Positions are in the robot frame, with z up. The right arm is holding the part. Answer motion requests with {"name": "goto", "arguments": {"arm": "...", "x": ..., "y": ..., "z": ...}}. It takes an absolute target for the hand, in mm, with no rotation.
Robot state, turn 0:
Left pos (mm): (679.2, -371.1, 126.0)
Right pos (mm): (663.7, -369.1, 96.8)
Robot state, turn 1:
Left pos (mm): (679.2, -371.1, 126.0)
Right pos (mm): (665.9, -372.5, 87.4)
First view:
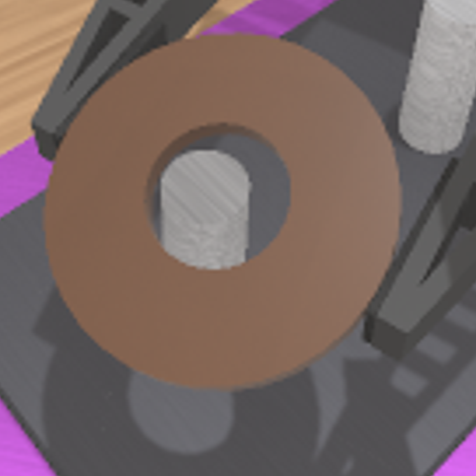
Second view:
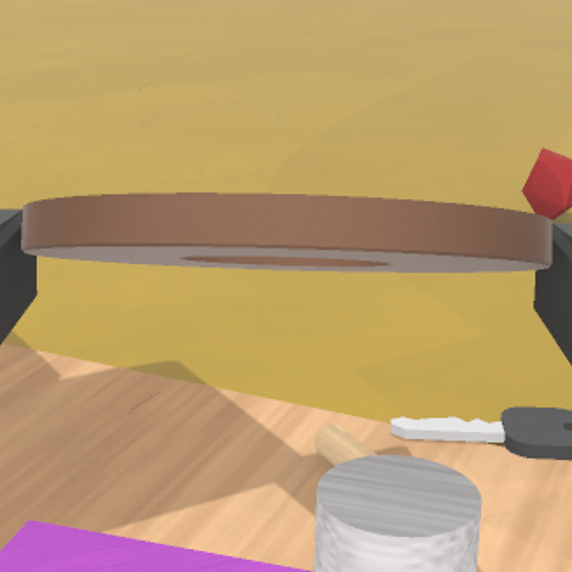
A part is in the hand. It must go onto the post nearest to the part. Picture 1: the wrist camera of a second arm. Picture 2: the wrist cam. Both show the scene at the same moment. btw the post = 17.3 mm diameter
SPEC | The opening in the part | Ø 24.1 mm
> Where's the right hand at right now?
(665.9, -372.5, 87.4)
